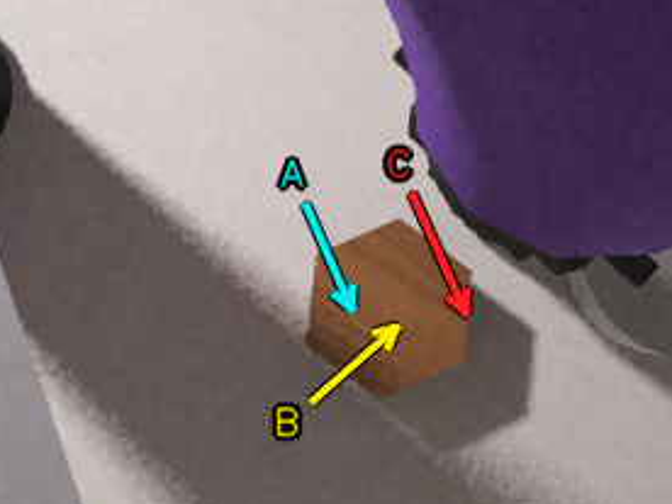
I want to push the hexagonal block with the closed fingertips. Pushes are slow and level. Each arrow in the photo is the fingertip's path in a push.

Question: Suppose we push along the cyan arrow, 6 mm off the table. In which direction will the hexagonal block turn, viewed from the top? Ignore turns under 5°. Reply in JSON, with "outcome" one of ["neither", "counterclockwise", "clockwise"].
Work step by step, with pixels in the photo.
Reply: The push goes from [306, 205] to [351, 308].
In the photo, it goes mostly down.
The center of mass is at [388, 309].
The push's line passes left of the center of mass.
Pushing down, left of the center of mass, turns it counterclockwise.
Answer: {"outcome": "counterclockwise"}
